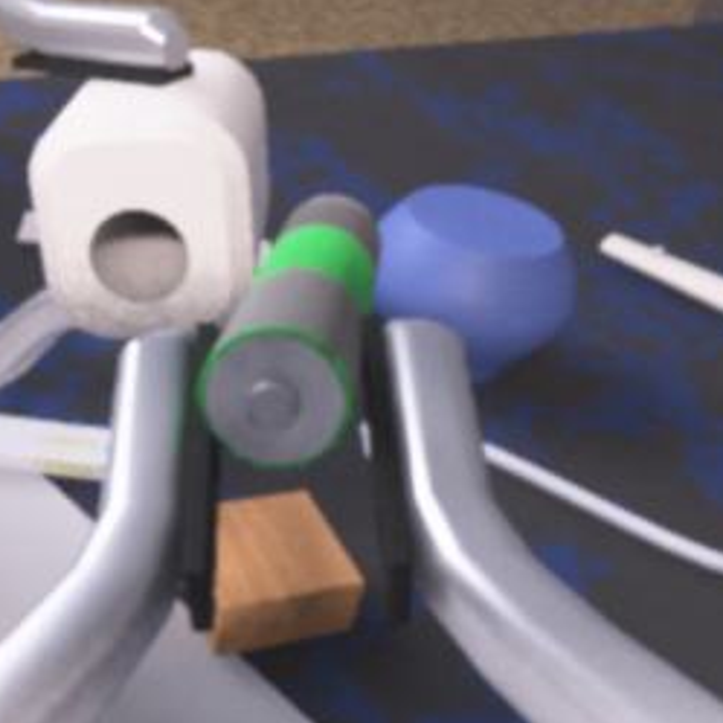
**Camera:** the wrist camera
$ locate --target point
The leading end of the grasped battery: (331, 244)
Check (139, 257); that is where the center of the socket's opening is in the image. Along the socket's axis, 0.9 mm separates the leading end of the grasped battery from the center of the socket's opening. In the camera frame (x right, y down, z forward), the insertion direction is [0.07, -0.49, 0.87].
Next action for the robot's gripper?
Tilt the grasped battery's rear end 6.5° right and 7.0° away from the camera, pivoting on its tip. Shift the grasped battery 0.0197 m left and 0.0068 m away from the camera. Then slide it straight in.
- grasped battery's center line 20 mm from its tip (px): (311, 299)
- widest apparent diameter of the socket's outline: 103 px
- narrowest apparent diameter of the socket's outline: 92 px
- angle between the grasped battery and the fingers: 24.4°
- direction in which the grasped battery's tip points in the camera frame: [0.16, -0.36, 0.92]
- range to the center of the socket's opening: 11.8 cm
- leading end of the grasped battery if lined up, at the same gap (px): (137, 260)
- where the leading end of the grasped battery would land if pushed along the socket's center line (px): (332, 240)
